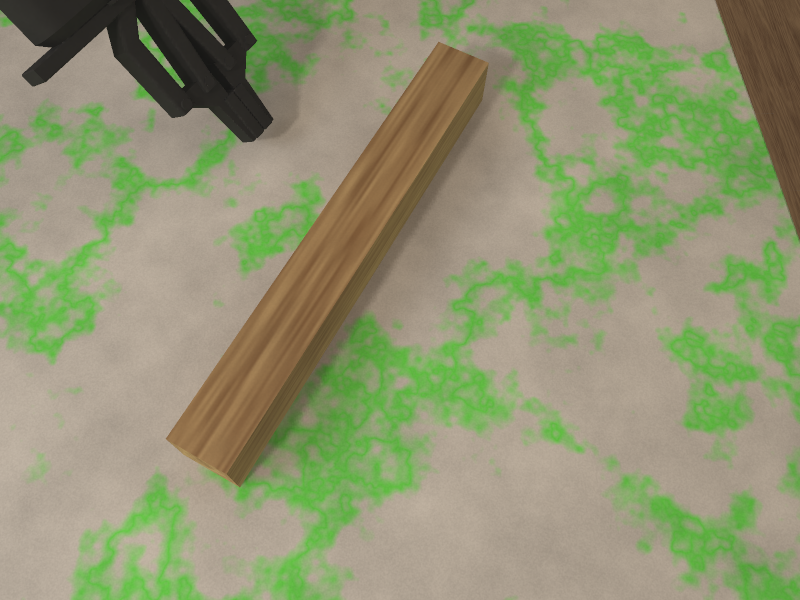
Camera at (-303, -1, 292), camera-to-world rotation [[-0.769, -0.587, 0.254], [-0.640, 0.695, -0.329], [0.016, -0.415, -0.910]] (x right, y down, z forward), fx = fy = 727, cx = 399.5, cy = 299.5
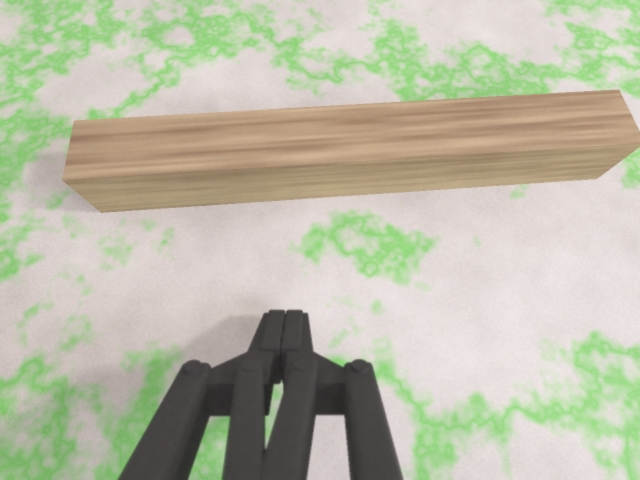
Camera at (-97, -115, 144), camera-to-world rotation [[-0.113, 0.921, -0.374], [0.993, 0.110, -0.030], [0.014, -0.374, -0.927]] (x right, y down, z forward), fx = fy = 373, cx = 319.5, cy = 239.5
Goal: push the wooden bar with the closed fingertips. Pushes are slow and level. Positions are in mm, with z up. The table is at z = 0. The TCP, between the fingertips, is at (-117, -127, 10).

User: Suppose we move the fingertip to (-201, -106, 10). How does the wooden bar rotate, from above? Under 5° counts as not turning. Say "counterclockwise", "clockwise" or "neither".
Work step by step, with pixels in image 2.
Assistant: The push goes from (286, 325) to (363, 137).
In image 2, it goes mostly up.
The center of mass is at (355, 152).
The push's line passes through the center of mass.
Pushing up, through the center of mass, slides it with almost no turn.
Answer: neither
